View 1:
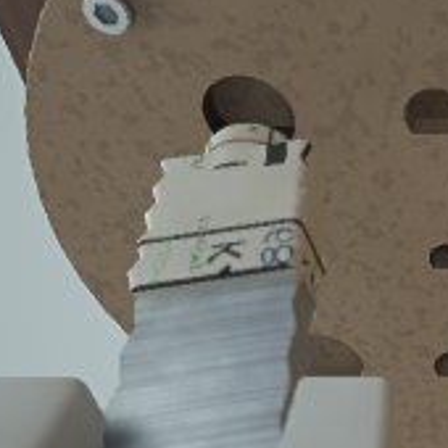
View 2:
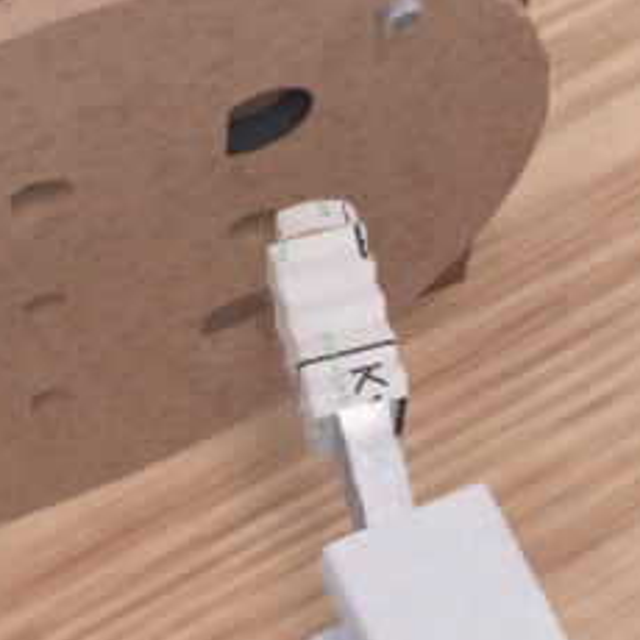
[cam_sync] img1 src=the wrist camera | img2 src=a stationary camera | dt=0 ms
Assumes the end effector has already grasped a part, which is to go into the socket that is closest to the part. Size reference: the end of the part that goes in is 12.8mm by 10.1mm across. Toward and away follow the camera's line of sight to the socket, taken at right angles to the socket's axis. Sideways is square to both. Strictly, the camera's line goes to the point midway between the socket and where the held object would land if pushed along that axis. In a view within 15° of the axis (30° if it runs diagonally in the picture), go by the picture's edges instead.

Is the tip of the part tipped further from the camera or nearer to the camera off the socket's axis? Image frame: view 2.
nearer
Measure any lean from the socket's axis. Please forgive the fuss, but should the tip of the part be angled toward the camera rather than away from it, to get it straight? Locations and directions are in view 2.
No
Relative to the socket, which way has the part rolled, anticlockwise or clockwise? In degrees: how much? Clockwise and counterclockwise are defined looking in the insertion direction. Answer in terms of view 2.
5 deg anticlockwise
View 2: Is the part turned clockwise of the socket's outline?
No.
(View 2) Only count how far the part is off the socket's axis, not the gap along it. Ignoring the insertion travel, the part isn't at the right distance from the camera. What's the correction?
Bring it closer to the camera.
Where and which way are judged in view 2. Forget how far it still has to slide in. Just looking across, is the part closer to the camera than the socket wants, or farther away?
farther away
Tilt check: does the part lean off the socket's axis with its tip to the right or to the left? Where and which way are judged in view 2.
right
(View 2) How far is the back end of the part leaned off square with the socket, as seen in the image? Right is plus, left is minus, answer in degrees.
-11°
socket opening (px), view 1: (249, 117)
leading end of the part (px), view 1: (253, 156)
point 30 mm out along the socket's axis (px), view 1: (181, 233)
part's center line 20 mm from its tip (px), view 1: (235, 259)
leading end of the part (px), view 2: (303, 219)
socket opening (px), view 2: (260, 121)
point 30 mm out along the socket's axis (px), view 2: (359, 324)
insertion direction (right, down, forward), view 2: [-0.40, -0.78, 0.48]
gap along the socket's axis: 13 mm
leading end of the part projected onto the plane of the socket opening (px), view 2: (263, 137)
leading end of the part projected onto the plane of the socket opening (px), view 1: (276, 113)
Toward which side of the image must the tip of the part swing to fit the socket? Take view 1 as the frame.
Right
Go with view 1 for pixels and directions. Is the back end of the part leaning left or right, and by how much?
Right, 11°
